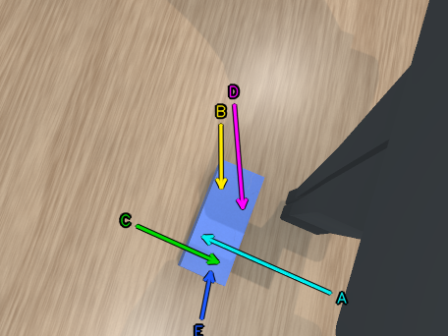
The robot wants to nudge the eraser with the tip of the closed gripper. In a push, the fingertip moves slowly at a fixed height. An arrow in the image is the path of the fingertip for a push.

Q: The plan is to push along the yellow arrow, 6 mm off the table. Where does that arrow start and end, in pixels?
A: From (220, 124) to (221, 187)

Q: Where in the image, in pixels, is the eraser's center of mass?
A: (221, 221)

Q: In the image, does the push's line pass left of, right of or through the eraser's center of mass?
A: Through it

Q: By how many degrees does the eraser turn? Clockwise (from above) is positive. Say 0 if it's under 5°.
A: 0
